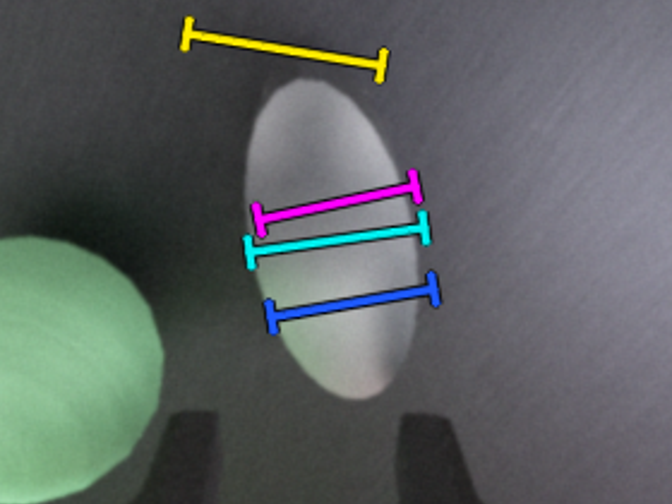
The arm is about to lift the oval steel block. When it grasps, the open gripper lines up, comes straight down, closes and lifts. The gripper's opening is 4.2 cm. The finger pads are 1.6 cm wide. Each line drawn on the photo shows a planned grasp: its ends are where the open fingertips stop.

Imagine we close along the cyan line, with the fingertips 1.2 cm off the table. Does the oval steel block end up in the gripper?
Yes.
